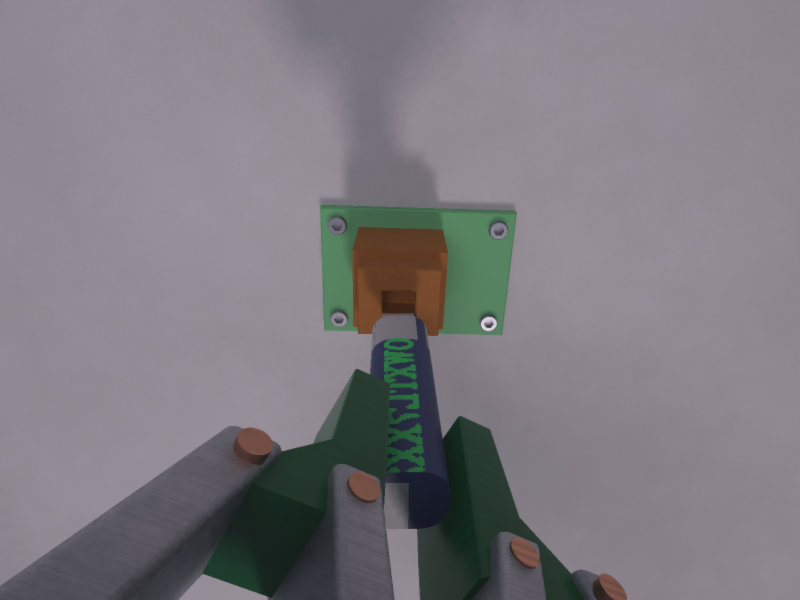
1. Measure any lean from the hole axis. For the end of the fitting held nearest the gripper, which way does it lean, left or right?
right
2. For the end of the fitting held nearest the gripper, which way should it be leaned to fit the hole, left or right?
left
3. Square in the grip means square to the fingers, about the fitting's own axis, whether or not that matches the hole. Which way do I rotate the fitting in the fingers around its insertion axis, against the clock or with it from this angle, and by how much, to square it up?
With the clock, 28°
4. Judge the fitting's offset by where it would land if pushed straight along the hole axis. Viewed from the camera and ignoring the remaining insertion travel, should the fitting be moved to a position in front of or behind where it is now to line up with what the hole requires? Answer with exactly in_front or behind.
in_front
